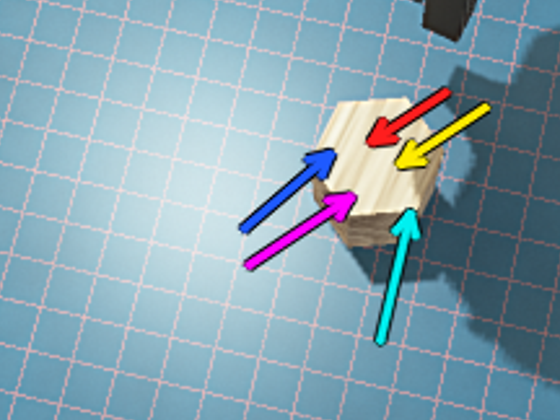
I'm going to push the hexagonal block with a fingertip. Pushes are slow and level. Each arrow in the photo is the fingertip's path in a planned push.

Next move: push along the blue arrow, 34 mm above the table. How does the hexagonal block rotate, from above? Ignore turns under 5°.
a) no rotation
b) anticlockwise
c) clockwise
c
